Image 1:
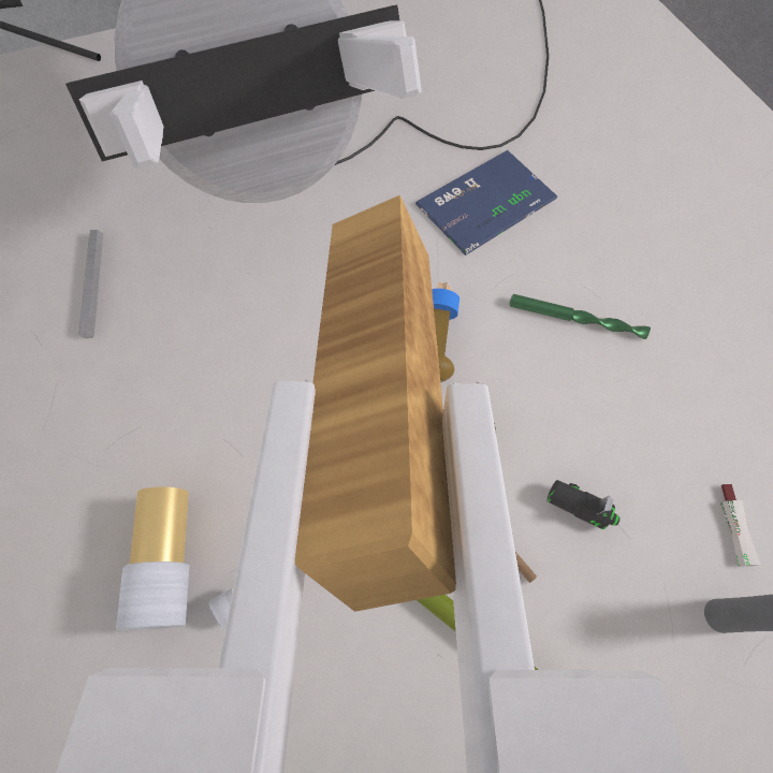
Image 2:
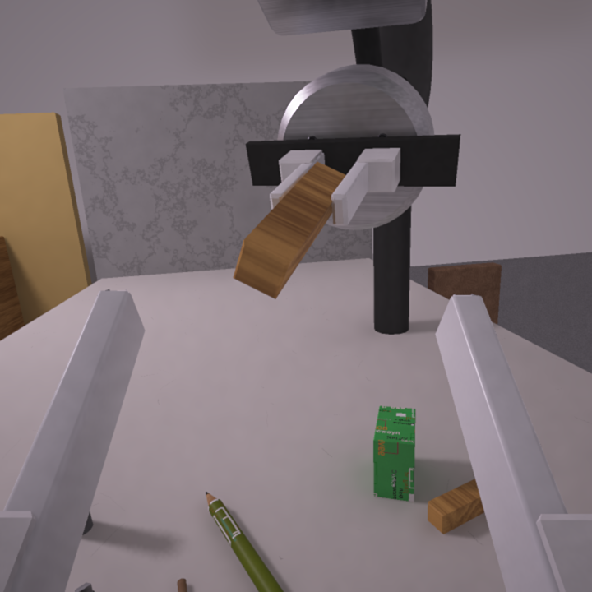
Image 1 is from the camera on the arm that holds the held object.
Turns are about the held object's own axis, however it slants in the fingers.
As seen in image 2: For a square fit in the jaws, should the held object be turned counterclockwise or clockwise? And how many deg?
26 degrees counterclockwise

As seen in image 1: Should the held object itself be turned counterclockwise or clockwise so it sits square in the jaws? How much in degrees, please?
26 degrees clockwise

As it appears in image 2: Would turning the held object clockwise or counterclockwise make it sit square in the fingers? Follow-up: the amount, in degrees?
26 degrees counterclockwise

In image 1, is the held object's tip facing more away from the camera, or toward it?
Away

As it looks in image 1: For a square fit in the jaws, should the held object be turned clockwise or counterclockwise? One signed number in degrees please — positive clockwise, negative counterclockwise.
26
